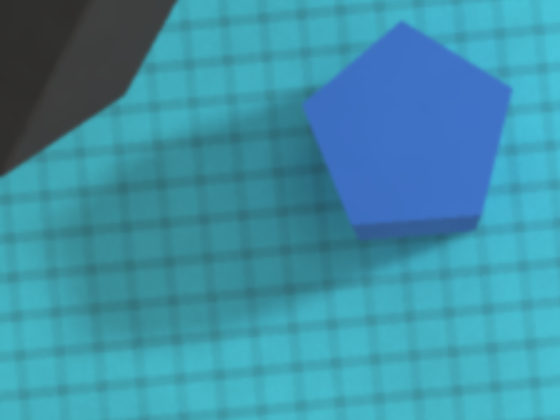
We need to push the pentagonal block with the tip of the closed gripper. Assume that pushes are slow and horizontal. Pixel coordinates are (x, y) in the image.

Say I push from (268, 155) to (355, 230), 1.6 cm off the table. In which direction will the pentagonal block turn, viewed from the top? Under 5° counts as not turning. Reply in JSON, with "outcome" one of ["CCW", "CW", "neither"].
{"outcome": "CCW"}
